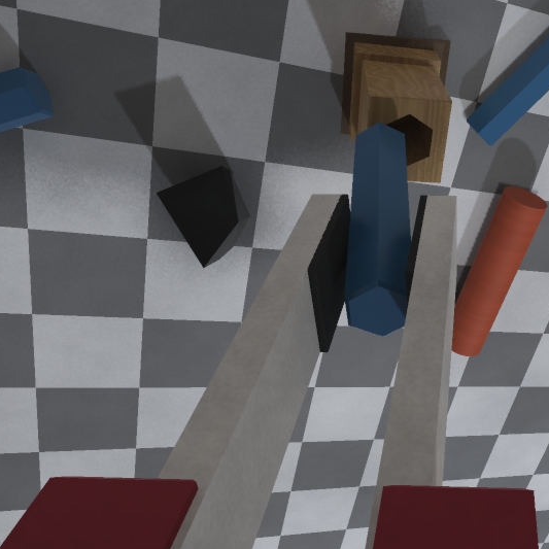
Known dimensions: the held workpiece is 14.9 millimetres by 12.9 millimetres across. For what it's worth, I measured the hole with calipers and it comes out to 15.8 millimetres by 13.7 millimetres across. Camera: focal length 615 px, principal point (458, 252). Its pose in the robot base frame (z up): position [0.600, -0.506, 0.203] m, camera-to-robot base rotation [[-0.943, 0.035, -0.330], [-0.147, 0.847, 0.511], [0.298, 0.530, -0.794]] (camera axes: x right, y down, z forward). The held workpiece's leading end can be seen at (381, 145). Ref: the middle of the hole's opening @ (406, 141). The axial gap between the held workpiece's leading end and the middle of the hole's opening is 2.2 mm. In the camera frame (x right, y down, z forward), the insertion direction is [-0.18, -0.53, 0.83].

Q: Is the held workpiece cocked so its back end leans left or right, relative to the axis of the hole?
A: left

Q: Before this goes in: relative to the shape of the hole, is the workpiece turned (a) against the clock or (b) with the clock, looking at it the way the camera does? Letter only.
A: a

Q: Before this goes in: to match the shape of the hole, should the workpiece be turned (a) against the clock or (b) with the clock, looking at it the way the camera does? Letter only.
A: b

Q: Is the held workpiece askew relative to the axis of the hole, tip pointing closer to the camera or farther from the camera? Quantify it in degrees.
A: closer, 5°

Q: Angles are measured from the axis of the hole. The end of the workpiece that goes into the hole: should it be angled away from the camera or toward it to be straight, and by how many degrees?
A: Away from the camera, 5°

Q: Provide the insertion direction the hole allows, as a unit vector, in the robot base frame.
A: [-0.12, 0.00, -0.99]

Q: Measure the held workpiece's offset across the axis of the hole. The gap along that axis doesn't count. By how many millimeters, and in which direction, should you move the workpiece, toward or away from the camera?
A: 1.4 mm away from the camera

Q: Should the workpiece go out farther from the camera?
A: Yes

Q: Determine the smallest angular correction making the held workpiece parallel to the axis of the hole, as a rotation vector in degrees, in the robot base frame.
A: [7, -4, -1]

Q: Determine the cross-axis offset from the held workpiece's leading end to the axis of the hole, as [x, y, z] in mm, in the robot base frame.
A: [-7.1, -0.9, 0.8]

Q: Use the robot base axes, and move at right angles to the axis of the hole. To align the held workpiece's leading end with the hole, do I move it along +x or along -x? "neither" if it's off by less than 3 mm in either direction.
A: -x

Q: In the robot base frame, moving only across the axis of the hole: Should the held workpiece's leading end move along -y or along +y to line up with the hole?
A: -y

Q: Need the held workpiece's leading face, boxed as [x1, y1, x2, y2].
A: [359, 125, 402, 165]

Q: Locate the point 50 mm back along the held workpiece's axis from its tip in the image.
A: (380, 262)

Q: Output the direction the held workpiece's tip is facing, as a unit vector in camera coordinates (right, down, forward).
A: [-0.10, -0.62, 0.78]

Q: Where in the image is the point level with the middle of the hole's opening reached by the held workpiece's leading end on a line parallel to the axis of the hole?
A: (380, 142)
